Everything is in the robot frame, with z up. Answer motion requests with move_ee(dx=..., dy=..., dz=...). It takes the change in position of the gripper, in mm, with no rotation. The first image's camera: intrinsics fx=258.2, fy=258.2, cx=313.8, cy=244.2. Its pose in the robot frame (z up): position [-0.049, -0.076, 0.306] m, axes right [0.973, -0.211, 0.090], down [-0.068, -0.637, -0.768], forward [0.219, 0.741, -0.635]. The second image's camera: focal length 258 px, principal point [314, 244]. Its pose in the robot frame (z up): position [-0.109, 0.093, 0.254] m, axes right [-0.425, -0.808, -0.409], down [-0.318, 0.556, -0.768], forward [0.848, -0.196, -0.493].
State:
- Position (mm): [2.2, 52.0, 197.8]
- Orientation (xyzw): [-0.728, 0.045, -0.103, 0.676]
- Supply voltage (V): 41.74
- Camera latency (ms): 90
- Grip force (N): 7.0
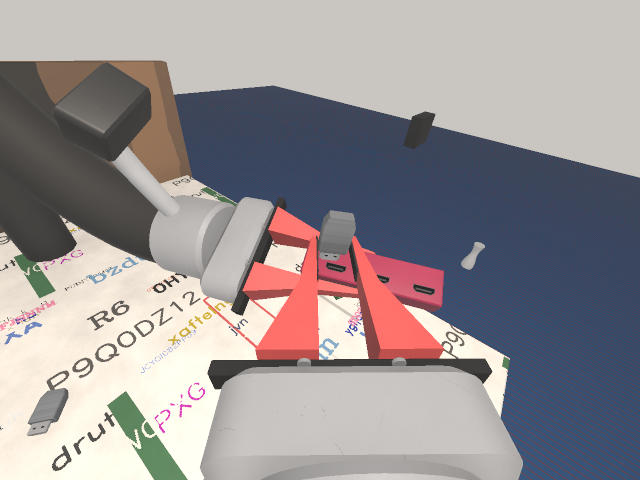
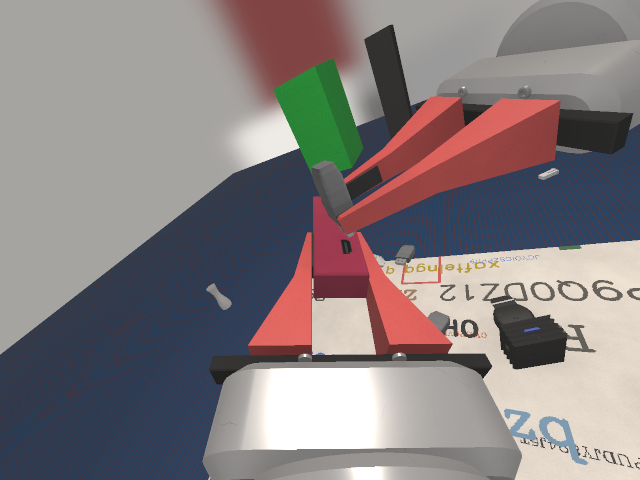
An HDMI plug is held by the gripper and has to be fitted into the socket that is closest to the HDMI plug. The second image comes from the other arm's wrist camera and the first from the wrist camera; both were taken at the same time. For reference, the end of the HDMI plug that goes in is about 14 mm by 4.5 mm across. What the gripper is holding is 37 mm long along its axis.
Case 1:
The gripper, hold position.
move_ee(dx=0.0, dy=0.0, dz=0.0)
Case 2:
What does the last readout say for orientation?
[-0.728, 0.045, -0.103, 0.676]
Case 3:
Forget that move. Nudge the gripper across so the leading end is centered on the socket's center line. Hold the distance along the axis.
move_ee(dx=4.8, dy=-3.0, dz=-0.2)
